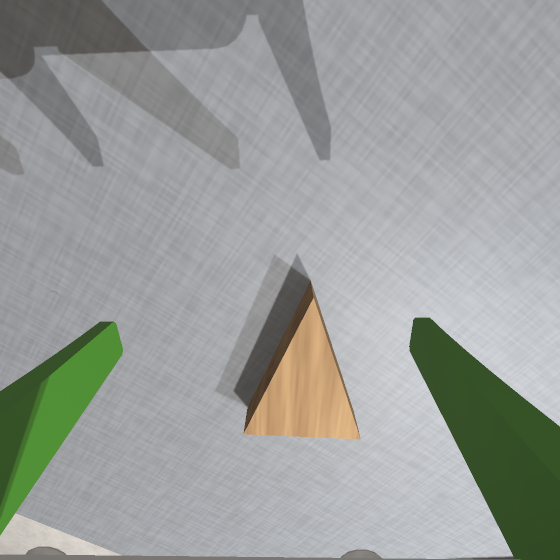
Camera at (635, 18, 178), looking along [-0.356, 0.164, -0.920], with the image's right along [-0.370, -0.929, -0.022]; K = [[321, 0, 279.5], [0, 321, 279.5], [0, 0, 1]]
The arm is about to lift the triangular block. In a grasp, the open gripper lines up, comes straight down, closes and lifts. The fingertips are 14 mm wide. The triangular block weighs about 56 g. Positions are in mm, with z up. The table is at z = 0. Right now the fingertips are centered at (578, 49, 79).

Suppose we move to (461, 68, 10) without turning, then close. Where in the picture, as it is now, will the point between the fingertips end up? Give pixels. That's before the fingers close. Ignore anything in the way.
(310, 423)

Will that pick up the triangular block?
Yes.

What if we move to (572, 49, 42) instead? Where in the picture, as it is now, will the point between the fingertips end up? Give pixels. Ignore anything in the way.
(274, 303)

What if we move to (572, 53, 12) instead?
(268, 280)

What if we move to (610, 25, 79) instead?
(294, 231)

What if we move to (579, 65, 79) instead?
(222, 347)

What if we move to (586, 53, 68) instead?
(247, 308)

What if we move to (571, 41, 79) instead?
(290, 343)

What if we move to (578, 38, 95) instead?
(291, 353)

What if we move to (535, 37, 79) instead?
(331, 410)
